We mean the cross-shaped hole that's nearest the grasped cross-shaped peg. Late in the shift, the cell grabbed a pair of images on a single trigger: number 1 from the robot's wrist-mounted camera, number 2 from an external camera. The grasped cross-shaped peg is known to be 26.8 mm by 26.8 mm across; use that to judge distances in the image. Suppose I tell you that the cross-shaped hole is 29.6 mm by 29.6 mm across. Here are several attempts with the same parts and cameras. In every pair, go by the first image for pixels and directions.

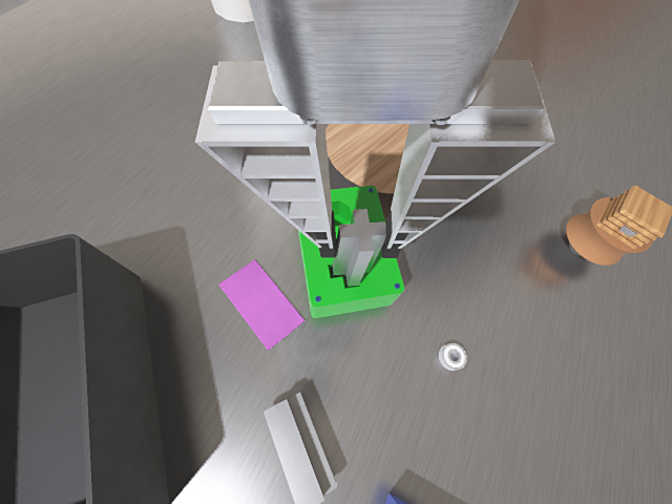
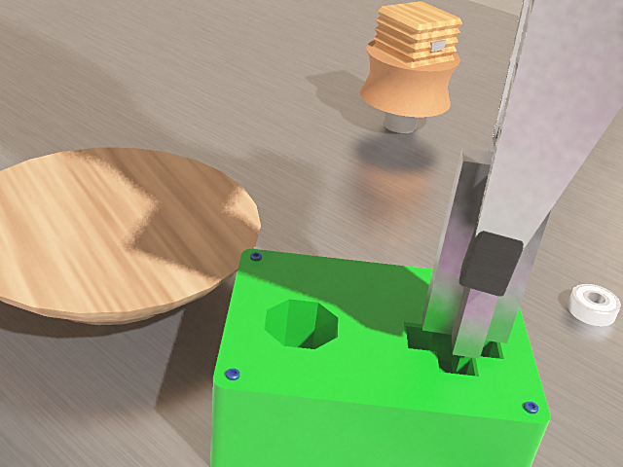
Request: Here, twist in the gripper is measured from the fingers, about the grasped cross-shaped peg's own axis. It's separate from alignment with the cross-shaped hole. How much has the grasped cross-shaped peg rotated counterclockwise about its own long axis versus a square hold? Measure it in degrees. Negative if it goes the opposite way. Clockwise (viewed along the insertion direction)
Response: +8
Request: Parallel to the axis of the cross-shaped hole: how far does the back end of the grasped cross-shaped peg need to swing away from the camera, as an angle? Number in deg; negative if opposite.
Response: 0
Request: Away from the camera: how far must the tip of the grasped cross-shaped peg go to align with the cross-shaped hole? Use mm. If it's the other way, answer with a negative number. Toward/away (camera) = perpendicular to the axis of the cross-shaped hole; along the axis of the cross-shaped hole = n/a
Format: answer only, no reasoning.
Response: +2.1
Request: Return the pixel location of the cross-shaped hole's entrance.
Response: (348, 268)
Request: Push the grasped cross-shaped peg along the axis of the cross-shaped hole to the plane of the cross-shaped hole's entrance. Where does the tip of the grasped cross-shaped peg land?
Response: (350, 271)

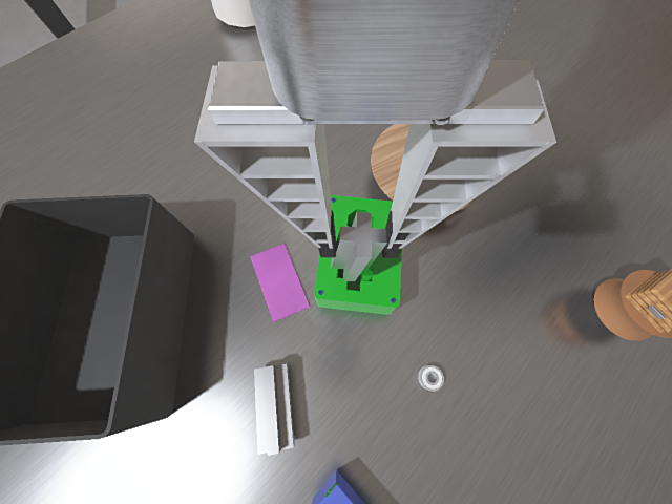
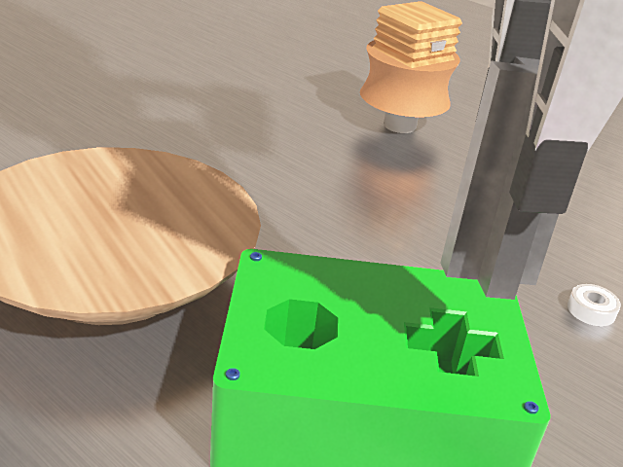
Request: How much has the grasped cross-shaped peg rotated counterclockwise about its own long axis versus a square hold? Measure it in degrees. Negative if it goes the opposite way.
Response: 0
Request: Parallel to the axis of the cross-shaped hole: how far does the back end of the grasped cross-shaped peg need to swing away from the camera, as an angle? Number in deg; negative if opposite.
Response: +2
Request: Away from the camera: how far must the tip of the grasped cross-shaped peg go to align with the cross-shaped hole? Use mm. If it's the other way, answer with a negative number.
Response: +3.3
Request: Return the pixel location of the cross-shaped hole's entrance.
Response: (355, 272)
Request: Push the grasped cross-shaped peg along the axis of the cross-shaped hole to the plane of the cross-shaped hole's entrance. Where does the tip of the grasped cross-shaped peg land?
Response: (348, 275)

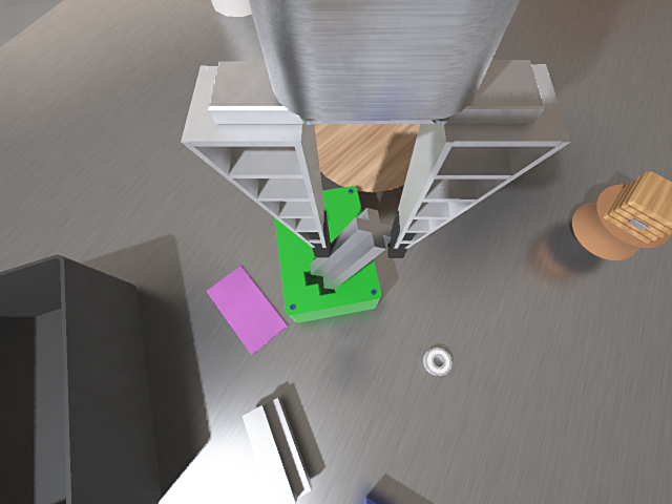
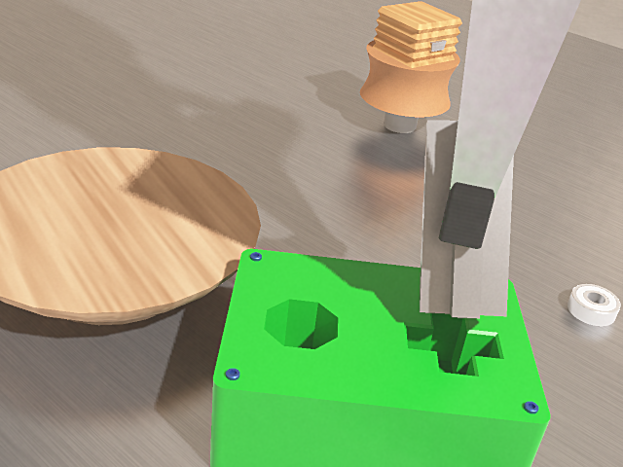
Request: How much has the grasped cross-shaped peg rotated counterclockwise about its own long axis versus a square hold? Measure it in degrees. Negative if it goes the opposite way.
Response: +9
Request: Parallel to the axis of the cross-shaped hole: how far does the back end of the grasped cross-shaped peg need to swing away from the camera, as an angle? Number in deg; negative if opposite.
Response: -3
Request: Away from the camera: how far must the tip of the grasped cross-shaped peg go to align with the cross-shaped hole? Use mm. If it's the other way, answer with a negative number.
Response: +1.2
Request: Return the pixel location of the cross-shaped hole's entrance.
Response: (324, 274)
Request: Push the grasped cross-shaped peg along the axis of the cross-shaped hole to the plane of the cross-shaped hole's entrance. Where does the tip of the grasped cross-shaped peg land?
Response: (328, 275)
